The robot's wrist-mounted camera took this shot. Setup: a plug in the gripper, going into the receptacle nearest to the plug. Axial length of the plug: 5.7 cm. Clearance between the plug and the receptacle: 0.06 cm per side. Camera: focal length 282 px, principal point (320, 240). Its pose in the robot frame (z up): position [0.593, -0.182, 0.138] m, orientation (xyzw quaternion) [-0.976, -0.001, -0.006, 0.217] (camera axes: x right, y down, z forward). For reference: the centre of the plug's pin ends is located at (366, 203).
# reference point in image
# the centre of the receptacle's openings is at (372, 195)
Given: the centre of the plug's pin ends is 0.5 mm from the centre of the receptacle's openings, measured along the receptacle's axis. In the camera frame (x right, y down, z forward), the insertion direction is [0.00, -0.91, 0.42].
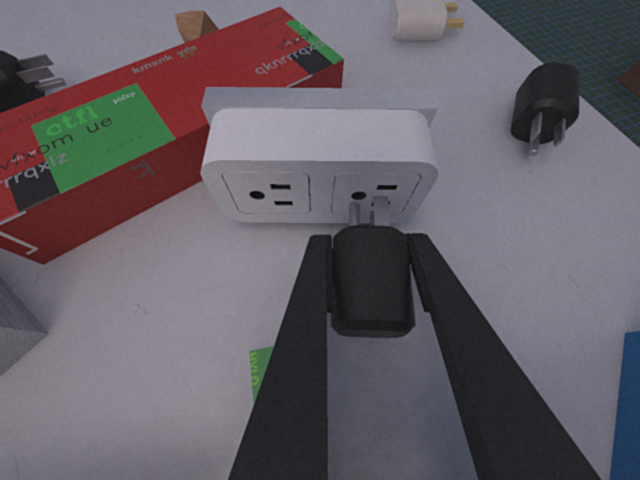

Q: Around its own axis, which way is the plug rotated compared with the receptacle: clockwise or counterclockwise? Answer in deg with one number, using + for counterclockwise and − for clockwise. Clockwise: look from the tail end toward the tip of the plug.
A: 3

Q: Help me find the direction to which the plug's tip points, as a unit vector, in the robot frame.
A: [0.04, 1.00, 0.00]

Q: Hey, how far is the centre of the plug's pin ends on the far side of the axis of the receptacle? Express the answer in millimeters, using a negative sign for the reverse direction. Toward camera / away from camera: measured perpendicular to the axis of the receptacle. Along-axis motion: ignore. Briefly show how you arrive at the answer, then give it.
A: Tip at (366, 203), receptacle at (372, 195)
Gap along the axis ≈ 0.5 mm
Pushed straight in, it lands at (366, 203)
Its miss has a component of 6.5 px to the far side
Scale that way ≈ 1.2 px/mm
Offset = 6.5 / 1.2 = 5.4 mm
Answer: 5.4

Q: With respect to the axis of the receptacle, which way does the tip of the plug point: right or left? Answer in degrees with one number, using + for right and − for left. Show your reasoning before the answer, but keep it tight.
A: Tip at (366, 203)
50 mm back along its center line: (370, 314)
If it were straight, that would be at (376, 314)
The difference has a component of 5.5 px left
At about 2.63 px/mm, that's 5.5 / 2.63 = 2.1 mm
Its tail end leans asin(2.1 / 50) = 2° that way, so its tip points right
Answer: 2

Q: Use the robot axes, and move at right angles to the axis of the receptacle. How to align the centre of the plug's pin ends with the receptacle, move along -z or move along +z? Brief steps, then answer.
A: Move right ≈ 2.6 mm, along [0.98, 0.00, 0.21]
Move to the far side ≈ -5.4 mm, along [0.21, 0.00, -0.98]
z: 2.6 × 0.21 + -5.4 × -0.98 = 5.8 mm
Answer: +z

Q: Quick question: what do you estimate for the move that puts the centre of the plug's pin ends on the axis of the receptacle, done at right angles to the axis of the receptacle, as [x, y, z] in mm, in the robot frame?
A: [1.4, 0.0, 5.8]

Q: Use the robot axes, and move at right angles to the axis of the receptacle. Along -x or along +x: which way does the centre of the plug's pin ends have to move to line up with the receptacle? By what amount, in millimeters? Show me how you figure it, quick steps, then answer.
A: Move right ≈ 2.6 mm, along [0.98, 0.00, 0.21]
Move to the far side ≈ -5.4 mm, along [0.21, 0.00, -0.98]
x: 2.6 × 0.98 + -5.4 × 0.21 = 1.4 mm
Answer: +x, 1.4 mm

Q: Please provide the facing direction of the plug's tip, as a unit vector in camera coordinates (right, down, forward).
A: [0.04, -0.91, 0.42]

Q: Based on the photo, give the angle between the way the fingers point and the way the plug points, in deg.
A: 22 degrees

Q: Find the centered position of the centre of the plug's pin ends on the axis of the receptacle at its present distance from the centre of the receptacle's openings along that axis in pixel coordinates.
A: (372, 196)
